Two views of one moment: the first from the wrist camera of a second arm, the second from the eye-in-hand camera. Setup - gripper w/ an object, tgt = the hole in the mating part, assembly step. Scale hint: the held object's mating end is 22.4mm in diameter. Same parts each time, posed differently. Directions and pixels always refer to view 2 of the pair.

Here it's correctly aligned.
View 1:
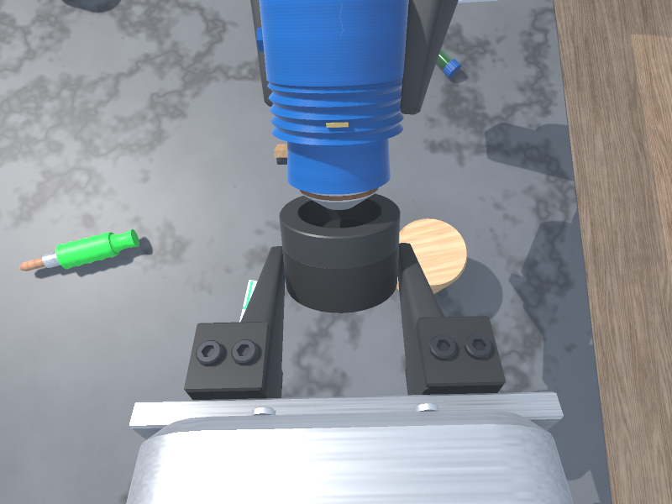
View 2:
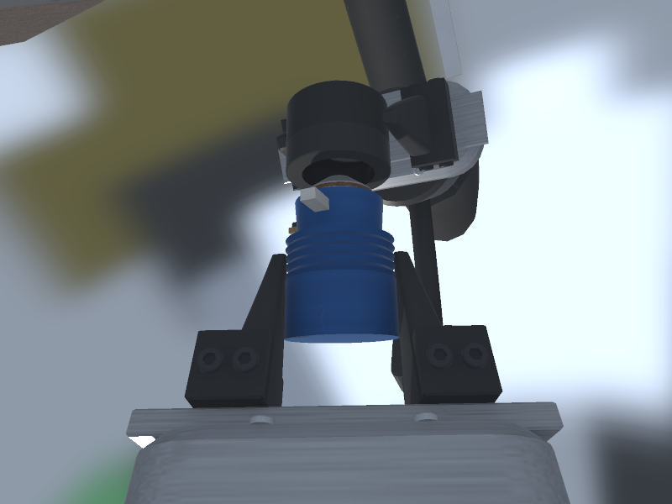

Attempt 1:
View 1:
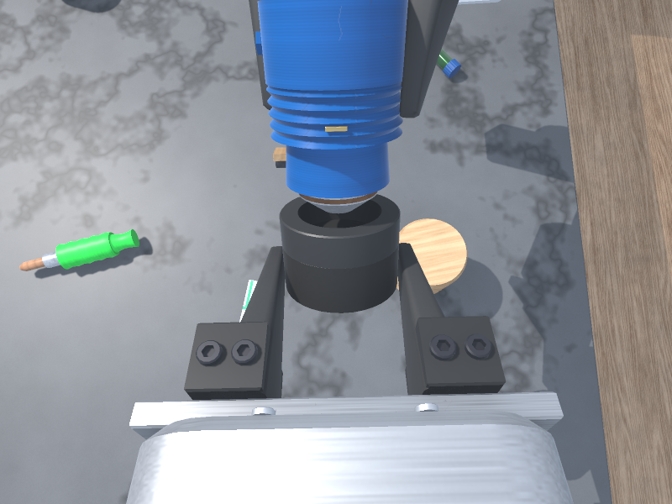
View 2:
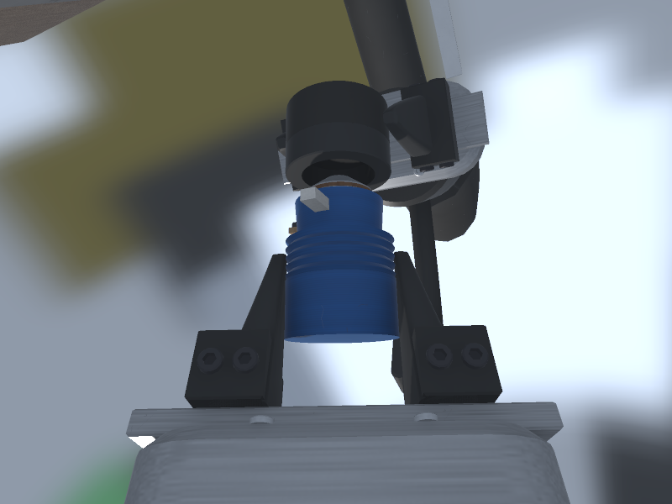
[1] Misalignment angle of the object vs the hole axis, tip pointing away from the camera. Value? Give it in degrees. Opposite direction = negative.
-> 0

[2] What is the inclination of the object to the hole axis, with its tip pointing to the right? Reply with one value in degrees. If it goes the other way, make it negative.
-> 0

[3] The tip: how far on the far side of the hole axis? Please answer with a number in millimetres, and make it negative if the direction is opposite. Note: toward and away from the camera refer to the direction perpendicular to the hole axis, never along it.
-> +0.8

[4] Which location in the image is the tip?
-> [338, 180]

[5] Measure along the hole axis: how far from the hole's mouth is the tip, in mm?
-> 1.3 mm

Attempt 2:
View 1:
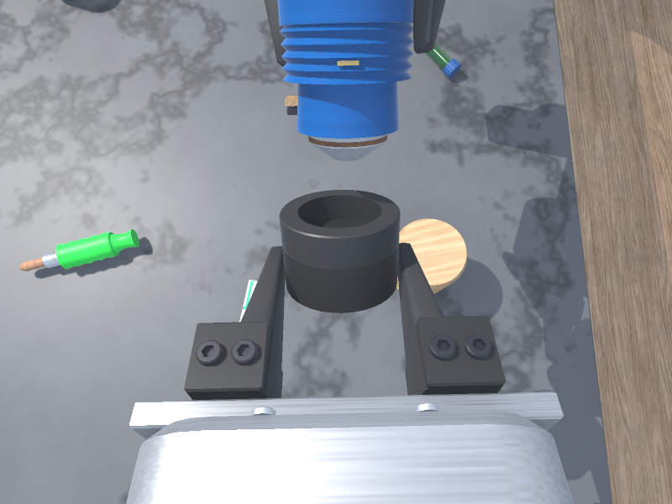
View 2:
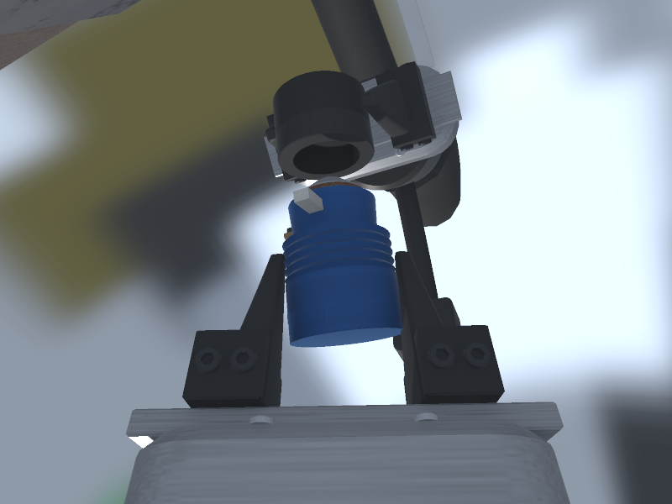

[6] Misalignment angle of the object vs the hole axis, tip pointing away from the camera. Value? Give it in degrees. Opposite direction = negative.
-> +2

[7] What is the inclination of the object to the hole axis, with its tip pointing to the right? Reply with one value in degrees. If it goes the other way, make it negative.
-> 0

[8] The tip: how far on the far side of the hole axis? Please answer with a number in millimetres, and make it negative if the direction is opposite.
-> -8.3

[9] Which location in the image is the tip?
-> [329, 182]

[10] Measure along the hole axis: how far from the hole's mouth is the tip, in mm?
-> 13.4 mm

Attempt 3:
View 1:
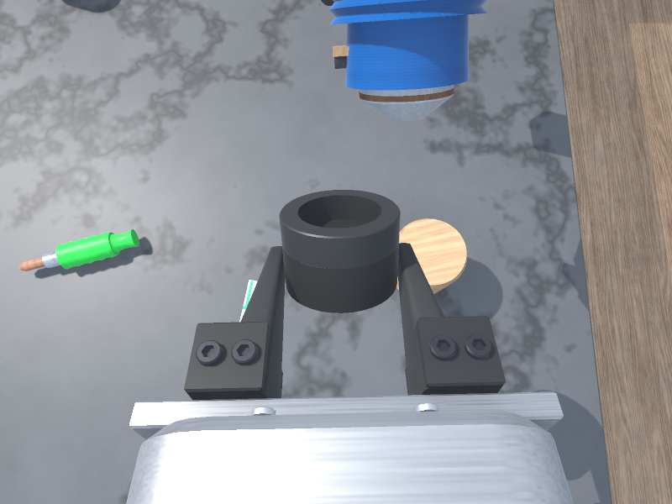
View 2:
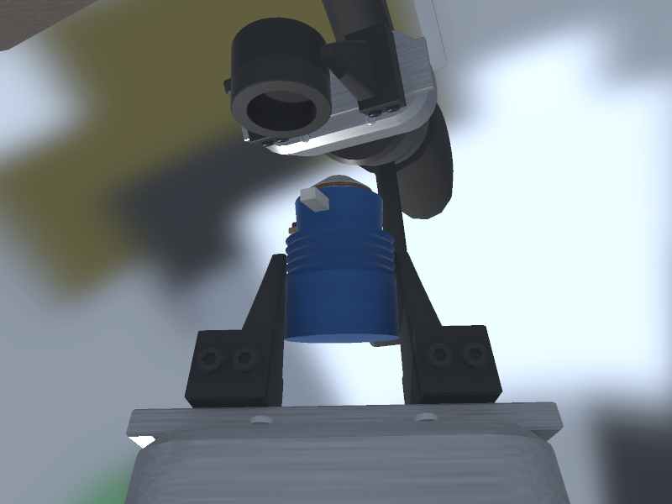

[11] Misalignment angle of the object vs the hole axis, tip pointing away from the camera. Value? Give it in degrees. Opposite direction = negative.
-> 0

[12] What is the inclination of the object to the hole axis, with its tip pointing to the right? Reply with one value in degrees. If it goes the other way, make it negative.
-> +2

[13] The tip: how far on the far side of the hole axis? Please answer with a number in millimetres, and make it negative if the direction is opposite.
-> -0.8

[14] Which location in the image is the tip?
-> [338, 180]

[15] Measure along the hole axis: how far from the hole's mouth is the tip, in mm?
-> 27.3 mm

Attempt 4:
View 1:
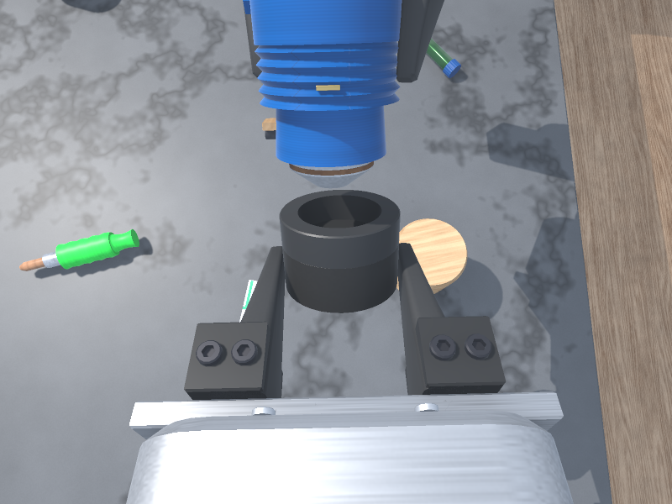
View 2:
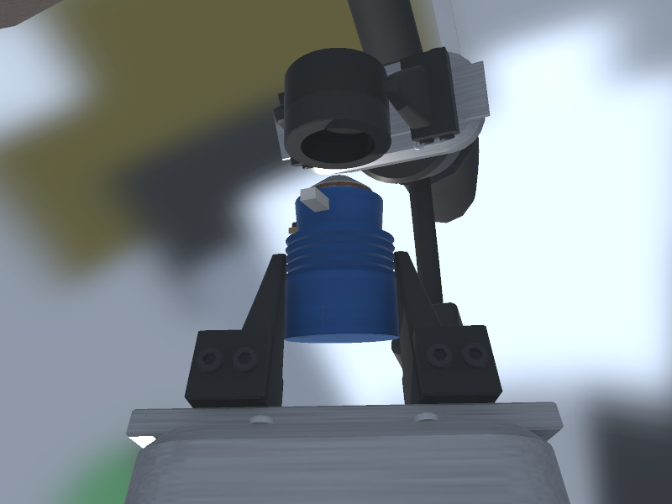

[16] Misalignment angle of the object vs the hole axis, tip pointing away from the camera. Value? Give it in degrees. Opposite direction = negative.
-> +2

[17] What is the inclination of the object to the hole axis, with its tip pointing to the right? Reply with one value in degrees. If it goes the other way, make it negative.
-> +1

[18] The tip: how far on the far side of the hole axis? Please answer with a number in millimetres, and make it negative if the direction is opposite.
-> +4.7

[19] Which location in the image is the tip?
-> [338, 180]

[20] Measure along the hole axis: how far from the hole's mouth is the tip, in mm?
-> 9.9 mm
